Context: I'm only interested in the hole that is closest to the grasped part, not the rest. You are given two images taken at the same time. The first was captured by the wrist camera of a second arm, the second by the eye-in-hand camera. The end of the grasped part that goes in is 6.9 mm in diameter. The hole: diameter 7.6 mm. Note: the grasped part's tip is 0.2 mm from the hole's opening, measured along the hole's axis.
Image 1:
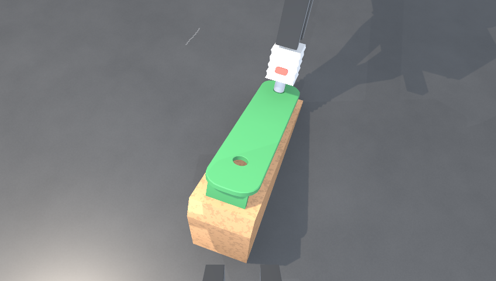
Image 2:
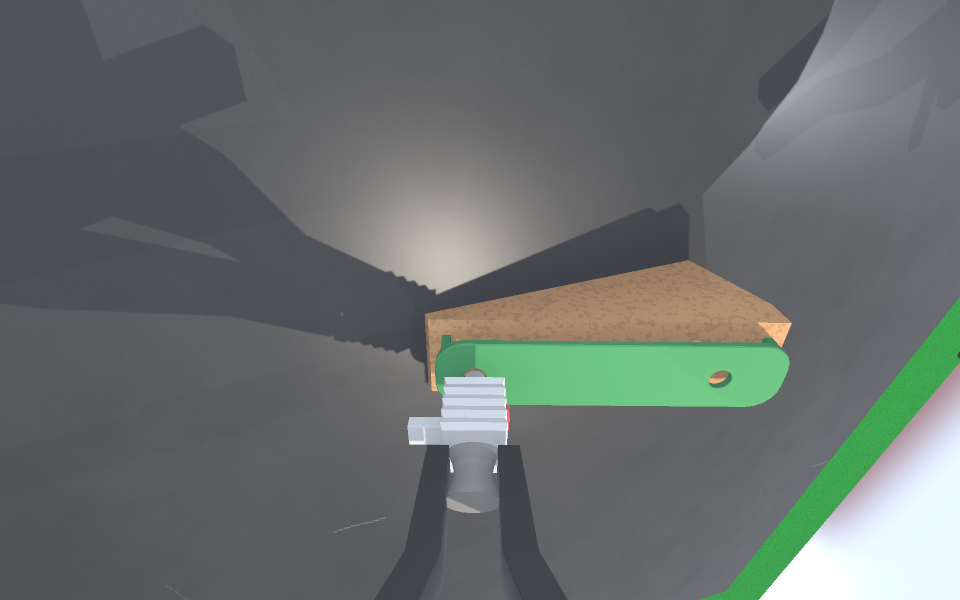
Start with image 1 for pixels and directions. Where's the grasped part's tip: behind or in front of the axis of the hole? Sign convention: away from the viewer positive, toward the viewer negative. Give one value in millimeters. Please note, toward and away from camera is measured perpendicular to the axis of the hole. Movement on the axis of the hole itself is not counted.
0.0
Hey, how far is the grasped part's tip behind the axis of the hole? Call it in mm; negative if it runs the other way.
0.0
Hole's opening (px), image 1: (278, 90)
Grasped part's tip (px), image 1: (278, 90)
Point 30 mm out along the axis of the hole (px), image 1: (289, 47)
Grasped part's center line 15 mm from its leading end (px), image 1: (283, 69)
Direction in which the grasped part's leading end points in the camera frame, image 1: [-0.17, 0.80, 0.57]
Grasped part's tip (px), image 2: (474, 378)
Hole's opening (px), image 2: (474, 377)
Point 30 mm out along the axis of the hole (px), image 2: (473, 446)
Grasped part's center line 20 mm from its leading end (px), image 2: (474, 421)
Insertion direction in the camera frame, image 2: [0.00, -0.51, 0.86]
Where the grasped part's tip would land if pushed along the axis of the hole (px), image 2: (474, 378)
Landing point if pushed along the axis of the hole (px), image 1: (278, 90)
